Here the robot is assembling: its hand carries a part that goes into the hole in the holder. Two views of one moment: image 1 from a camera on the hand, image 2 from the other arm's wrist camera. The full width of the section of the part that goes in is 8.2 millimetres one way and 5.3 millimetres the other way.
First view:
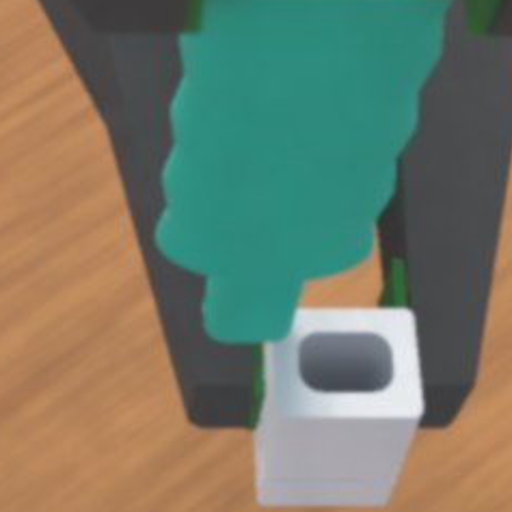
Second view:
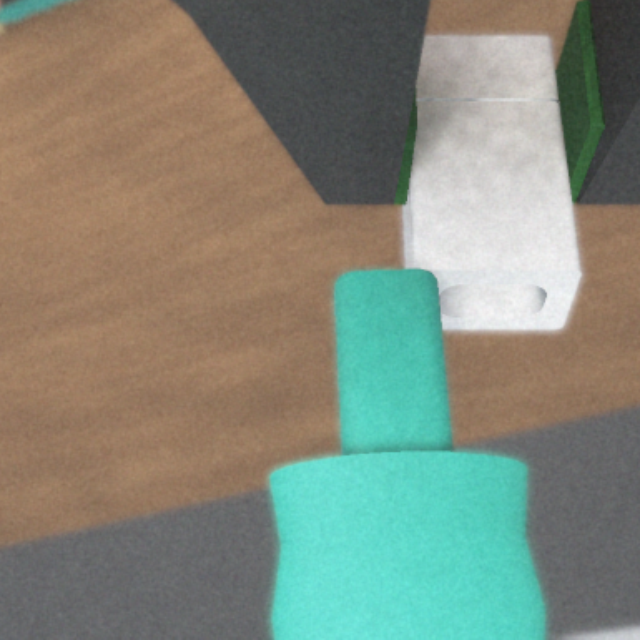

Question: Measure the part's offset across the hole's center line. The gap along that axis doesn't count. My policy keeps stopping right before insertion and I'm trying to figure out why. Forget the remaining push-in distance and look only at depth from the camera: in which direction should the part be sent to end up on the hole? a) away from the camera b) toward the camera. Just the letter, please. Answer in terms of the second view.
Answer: a
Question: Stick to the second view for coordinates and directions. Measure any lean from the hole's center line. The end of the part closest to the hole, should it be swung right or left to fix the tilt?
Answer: It should be swung right.
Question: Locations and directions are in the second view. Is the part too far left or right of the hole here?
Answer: left
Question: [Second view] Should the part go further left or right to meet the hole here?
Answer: right
